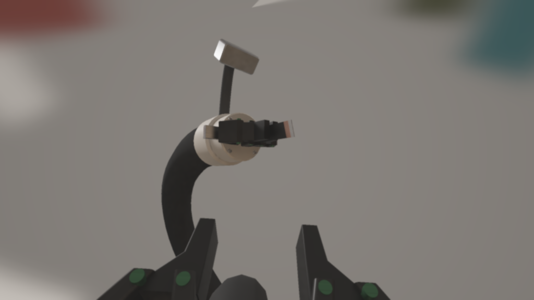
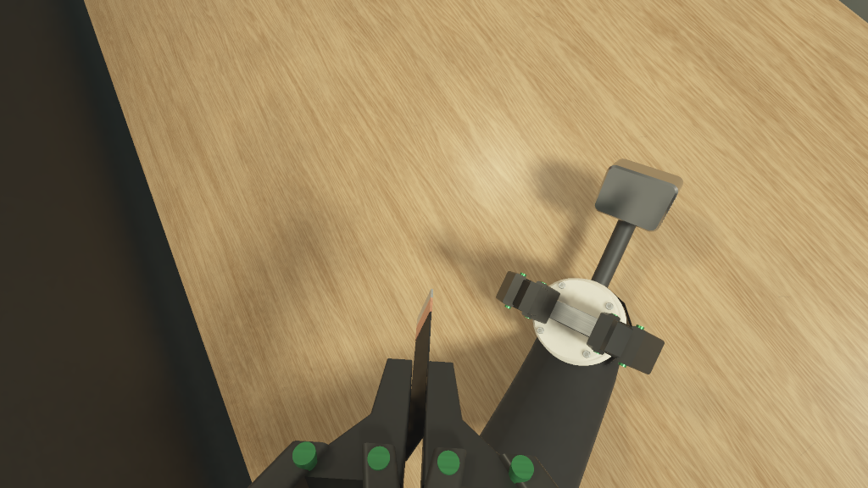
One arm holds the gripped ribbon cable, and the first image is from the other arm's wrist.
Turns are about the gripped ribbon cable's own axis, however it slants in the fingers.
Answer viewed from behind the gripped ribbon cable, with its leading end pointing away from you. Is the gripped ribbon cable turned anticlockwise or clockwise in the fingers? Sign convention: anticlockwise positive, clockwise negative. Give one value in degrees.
-15
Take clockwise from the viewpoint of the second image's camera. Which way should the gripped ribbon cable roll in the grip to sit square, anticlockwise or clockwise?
Anticlockwise
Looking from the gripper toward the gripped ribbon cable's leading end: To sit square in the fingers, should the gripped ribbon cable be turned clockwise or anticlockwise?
Anticlockwise
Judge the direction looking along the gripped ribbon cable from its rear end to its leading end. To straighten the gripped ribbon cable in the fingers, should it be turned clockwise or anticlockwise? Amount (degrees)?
Anticlockwise, 15°
